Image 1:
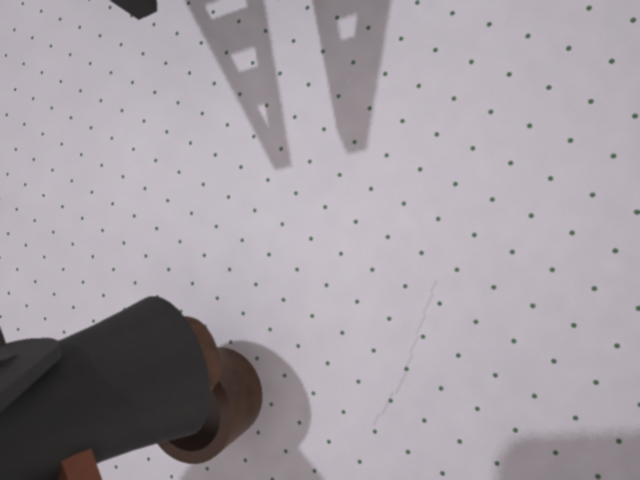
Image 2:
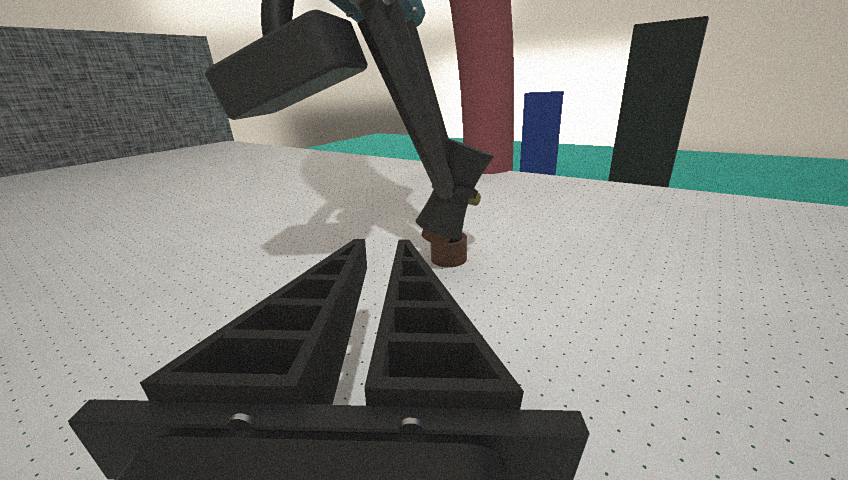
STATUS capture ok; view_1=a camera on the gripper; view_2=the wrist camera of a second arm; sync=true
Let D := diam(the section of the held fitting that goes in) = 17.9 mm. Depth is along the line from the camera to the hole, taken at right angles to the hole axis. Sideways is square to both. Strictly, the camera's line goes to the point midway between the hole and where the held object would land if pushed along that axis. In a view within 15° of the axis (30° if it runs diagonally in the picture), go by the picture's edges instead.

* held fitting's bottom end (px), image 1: (196, 353)
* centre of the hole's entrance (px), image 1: (186, 412)
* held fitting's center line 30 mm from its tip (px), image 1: (51, 411)
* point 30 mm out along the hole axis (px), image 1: (84, 473)
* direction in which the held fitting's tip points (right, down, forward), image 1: [0.63, -0.15, 0.76]
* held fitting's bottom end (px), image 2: (434, 239)
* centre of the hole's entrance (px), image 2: (448, 237)
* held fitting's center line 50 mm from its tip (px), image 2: (463, 163)
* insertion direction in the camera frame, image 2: [0.05, 0.91, 0.41]
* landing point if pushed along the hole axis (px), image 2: (434, 247)
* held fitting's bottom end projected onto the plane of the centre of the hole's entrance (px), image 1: (210, 347)
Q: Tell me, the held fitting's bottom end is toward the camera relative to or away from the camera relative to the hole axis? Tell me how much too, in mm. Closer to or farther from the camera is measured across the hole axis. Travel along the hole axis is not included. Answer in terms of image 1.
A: toward, 13.4 mm
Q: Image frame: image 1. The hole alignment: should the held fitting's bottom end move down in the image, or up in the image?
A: down
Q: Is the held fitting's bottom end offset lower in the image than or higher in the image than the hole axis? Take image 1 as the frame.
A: higher
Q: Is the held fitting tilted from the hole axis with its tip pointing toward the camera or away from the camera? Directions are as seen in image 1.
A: toward
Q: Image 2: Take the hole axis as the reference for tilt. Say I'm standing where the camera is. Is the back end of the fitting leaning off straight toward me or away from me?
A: Away
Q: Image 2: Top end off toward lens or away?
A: away
